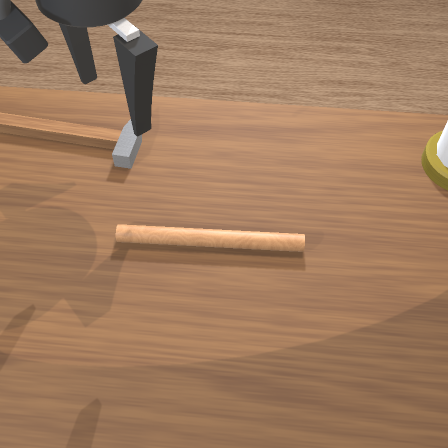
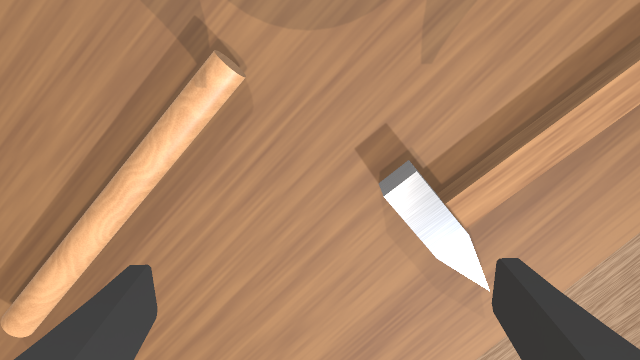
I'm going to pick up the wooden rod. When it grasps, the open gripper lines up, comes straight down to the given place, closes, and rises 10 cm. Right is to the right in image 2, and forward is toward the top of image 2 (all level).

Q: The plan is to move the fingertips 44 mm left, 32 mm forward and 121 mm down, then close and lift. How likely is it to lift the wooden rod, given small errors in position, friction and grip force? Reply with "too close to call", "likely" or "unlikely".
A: too close to call

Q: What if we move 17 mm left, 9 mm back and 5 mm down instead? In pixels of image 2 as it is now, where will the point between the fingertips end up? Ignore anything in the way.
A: [262, 303]

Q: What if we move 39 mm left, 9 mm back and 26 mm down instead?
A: [202, 266]

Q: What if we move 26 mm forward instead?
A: [324, 192]

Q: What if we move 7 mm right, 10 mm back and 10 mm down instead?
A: [346, 296]

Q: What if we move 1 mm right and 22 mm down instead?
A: [326, 247]

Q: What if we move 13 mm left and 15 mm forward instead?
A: [271, 232]

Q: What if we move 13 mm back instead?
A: [323, 328]
